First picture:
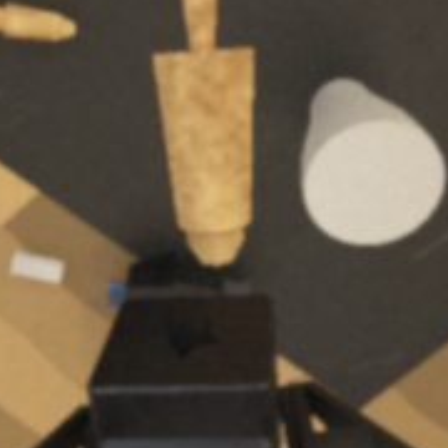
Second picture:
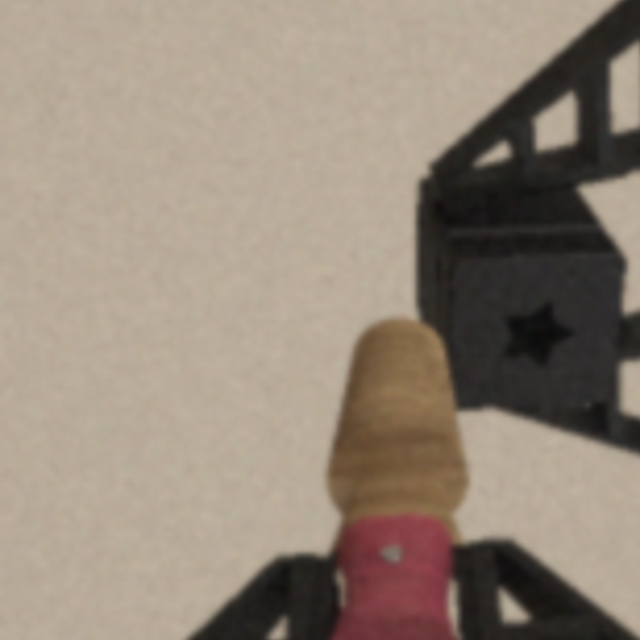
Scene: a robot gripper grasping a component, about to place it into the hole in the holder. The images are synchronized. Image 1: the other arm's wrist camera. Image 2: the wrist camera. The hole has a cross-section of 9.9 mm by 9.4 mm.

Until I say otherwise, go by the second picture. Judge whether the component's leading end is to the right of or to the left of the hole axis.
Left
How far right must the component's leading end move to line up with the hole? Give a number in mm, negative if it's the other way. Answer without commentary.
15.1
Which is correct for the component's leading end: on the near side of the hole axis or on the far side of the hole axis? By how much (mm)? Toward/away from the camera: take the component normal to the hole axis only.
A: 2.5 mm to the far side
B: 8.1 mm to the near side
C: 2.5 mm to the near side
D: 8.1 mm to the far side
B
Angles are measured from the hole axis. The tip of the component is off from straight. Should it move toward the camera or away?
toward
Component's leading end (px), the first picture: (217,261)
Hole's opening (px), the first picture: (187,336)
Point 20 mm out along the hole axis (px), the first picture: (169,184)
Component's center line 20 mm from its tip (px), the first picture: (207,122)
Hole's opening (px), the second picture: (535,335)
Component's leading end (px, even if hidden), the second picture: (398,332)
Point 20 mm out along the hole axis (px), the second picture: (578,426)
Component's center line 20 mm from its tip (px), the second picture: (397,426)
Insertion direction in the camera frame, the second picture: [-0.13, -0.44, 0.89]
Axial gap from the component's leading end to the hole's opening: 2.0 mm
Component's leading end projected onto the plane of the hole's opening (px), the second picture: (396,324)
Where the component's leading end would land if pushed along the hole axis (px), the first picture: (218,273)
